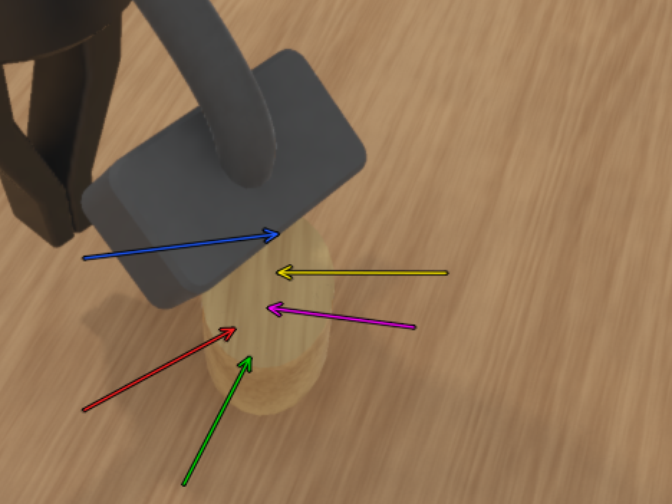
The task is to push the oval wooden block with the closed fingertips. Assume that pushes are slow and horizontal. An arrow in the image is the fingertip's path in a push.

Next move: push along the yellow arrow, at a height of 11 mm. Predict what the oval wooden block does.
It slides, and turns counterclockwise by about 35° (seen from above).
